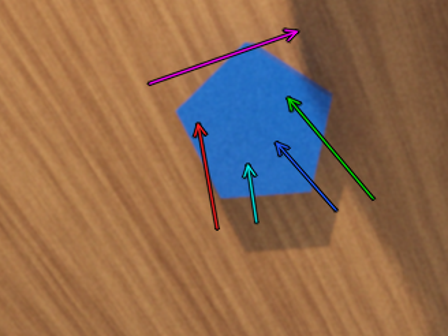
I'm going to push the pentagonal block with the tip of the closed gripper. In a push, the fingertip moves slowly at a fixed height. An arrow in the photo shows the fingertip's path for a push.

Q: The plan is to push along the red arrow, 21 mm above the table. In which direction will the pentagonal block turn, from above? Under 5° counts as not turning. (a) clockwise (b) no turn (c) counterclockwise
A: a
